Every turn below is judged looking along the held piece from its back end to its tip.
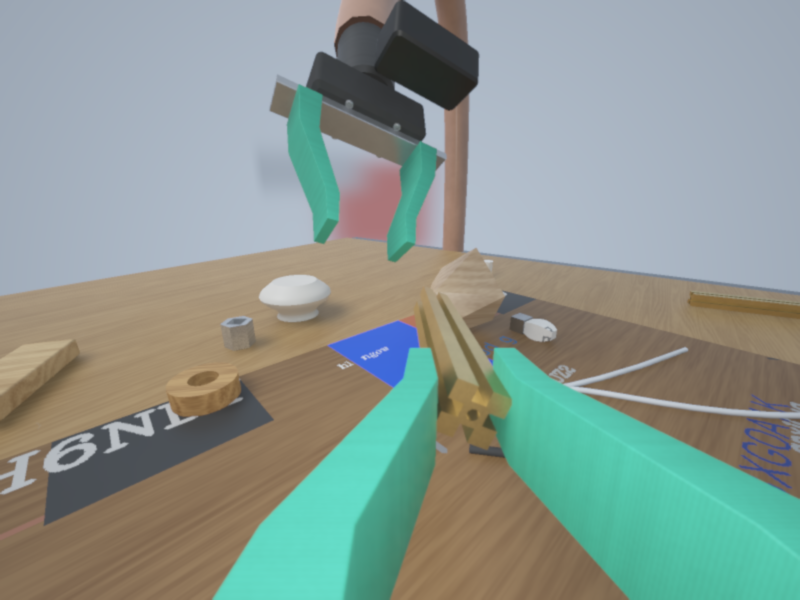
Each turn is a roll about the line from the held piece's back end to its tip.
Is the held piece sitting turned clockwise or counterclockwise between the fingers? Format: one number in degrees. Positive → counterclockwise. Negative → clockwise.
-23
